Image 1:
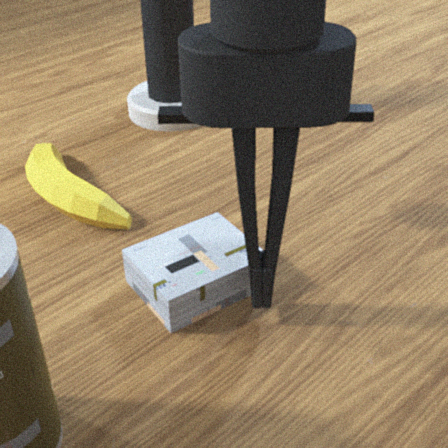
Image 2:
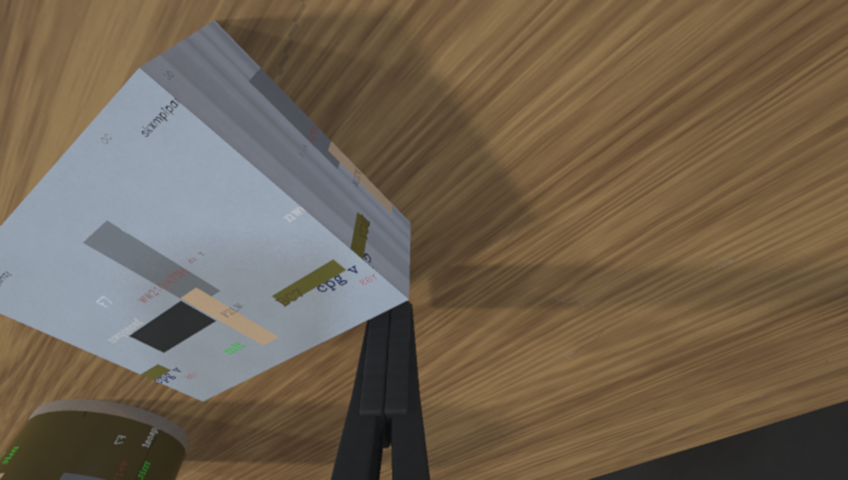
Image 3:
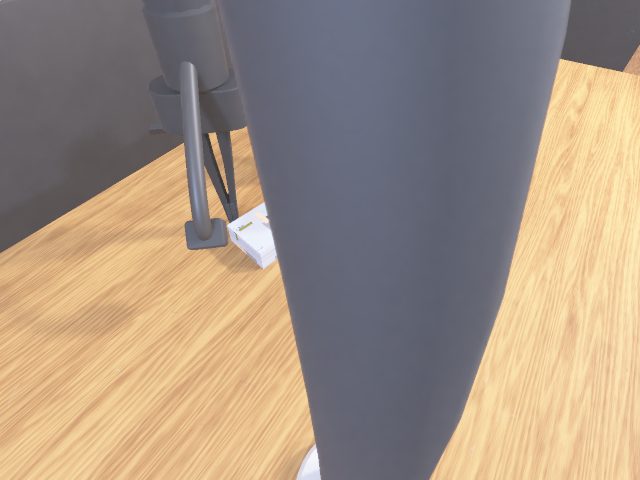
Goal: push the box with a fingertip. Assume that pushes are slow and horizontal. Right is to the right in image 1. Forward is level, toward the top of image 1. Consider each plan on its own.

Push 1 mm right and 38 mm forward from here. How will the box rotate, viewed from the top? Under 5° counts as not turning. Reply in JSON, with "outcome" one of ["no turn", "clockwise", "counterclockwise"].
{"outcome": "counterclockwise"}

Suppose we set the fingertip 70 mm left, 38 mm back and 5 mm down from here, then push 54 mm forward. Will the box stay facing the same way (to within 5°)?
No

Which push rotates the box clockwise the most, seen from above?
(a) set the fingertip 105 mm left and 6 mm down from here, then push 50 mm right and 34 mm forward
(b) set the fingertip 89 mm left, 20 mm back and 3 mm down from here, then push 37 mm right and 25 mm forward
(a)

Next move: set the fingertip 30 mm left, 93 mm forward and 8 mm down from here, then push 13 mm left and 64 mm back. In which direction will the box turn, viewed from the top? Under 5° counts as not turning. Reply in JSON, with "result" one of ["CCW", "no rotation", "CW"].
{"result": "CW"}

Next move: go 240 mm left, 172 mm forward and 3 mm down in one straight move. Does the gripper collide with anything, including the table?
Yes

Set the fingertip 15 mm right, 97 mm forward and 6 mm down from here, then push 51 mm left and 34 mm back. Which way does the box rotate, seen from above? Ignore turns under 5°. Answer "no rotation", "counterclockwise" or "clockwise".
counterclockwise

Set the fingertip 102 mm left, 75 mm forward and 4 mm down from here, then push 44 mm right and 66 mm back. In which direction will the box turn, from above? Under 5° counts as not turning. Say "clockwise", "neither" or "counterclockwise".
counterclockwise

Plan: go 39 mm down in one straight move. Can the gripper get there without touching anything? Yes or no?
No

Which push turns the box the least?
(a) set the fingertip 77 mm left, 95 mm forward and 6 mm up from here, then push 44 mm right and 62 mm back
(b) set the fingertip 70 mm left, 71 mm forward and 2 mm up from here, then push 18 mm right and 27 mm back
(b)

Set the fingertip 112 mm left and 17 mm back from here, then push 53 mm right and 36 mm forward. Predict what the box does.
It slides along with almost no turn.
